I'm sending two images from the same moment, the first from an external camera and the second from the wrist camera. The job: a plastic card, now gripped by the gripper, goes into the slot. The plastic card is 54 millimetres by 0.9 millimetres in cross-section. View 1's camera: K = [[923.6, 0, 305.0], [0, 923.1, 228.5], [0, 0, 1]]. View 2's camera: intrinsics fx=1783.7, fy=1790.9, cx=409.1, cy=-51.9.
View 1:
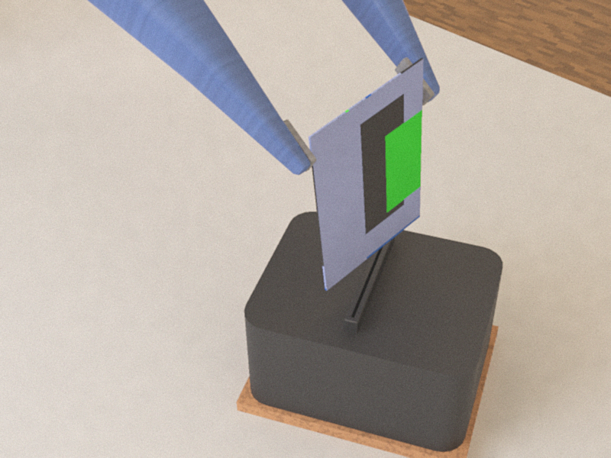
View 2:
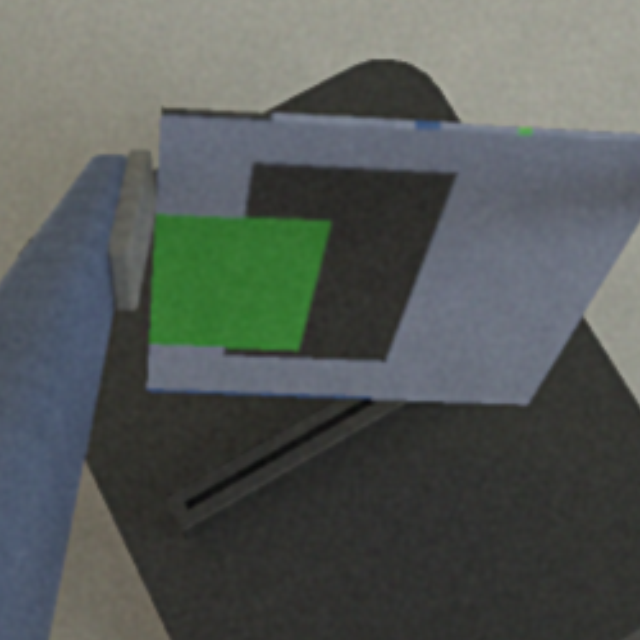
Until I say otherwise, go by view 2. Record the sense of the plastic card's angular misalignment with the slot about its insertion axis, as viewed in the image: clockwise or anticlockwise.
clockwise

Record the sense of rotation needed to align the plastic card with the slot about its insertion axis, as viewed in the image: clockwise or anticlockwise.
anticlockwise

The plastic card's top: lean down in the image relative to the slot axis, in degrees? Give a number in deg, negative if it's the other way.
-4
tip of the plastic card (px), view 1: [373, 252]
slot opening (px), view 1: [371, 271]
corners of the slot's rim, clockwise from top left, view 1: [386, 231], [388, 232], [354, 316], [351, 315]
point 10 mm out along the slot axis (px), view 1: [372, 254]
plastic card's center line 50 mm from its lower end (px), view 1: [370, 168]
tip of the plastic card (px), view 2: [339, 395]
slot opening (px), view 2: [352, 410]
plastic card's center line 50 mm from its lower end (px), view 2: [384, 260]
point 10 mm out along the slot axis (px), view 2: [349, 393]
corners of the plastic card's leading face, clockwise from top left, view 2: [157, 385], [517, 398], [517, 404], [157, 392]
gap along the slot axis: 1.00 cm
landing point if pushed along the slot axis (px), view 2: [342, 412]
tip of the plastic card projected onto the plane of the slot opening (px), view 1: [373, 270]
